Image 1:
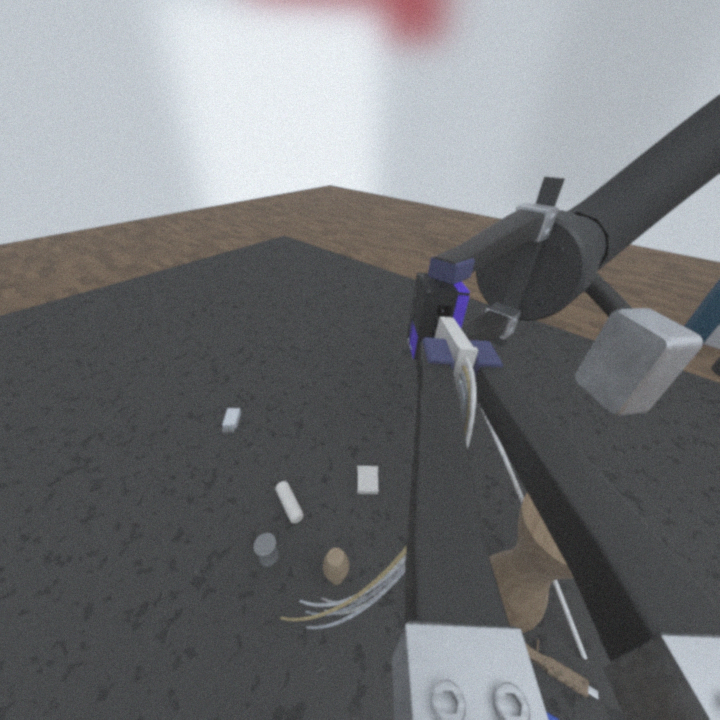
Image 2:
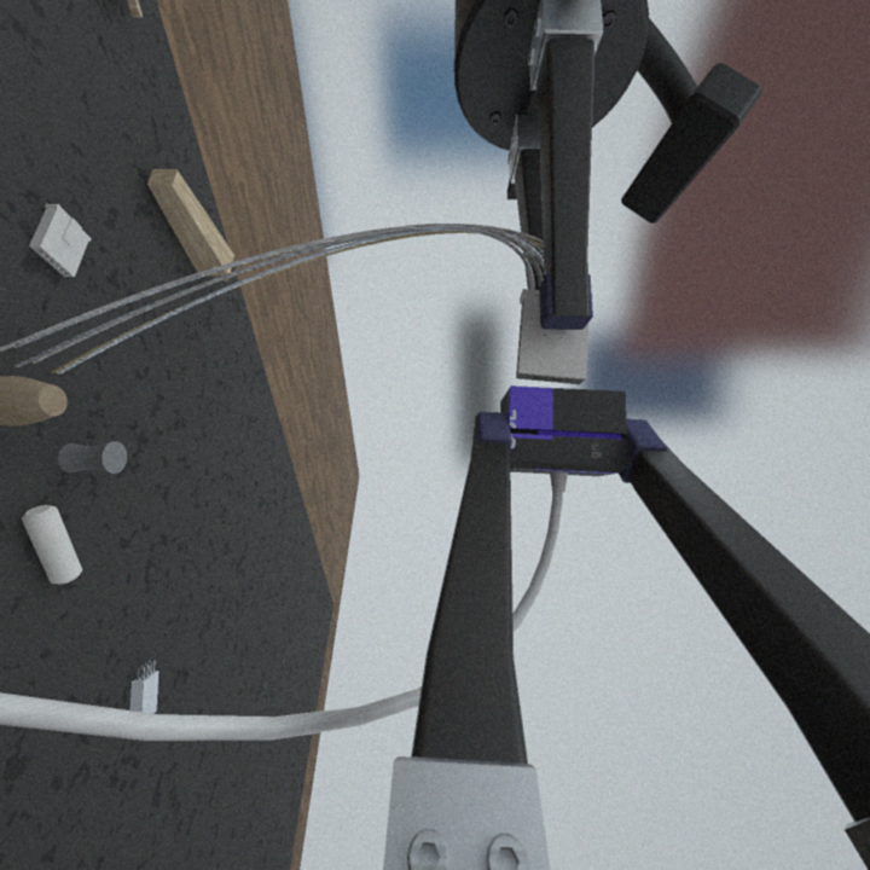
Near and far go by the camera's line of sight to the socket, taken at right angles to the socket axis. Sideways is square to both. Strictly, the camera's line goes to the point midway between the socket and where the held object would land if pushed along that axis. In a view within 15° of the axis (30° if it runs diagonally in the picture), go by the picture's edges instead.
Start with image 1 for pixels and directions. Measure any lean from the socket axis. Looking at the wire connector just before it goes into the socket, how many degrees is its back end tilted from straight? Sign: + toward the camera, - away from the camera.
+2.9°

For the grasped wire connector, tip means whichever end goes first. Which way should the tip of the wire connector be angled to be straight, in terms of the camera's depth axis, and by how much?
Toward the camera, 2.9°

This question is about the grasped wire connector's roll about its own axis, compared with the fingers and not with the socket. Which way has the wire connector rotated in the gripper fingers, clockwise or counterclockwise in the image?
Clockwise

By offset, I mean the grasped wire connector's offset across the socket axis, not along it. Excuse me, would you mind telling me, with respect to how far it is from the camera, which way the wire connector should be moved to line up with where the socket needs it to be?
Nearer the camera

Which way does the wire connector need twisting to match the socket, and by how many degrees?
Counterclockwise, 2.5°

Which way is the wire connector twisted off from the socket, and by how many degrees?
Clockwise, 2.5°

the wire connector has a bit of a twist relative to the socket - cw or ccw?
cw

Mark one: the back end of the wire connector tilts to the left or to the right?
right

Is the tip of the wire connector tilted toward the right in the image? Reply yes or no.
no

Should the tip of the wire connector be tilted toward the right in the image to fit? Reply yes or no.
yes

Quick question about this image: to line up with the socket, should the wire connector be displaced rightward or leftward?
It should be displaced rightward.
